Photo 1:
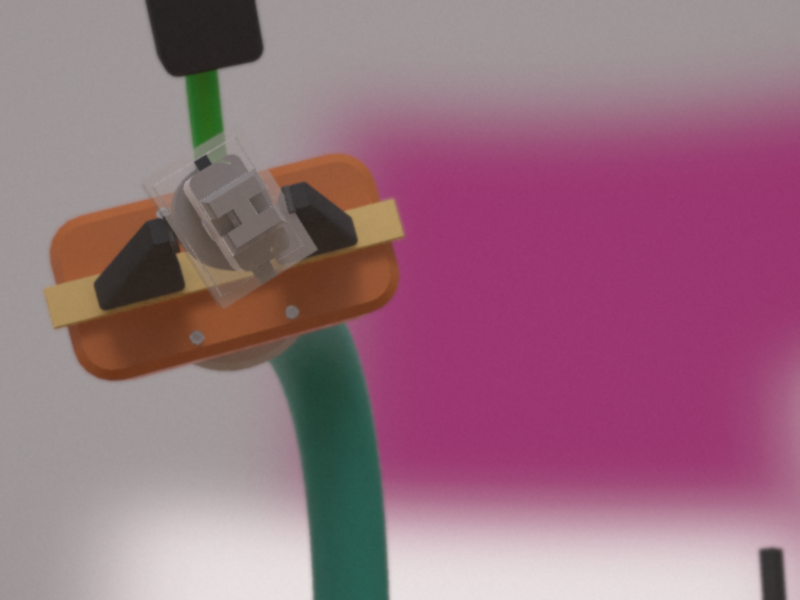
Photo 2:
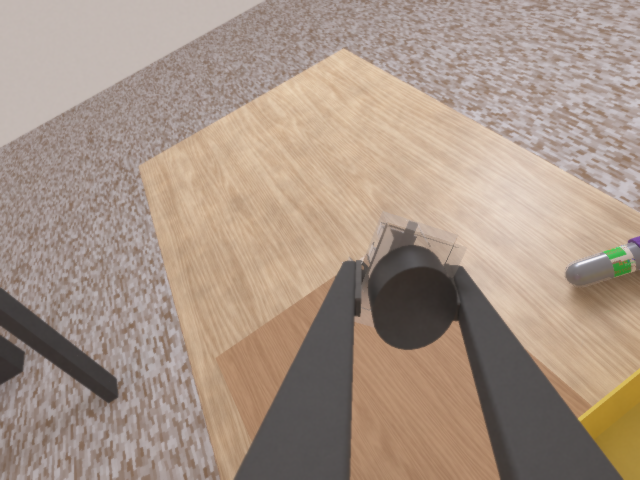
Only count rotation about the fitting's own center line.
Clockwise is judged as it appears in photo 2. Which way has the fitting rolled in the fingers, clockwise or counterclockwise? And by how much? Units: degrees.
17° clockwise
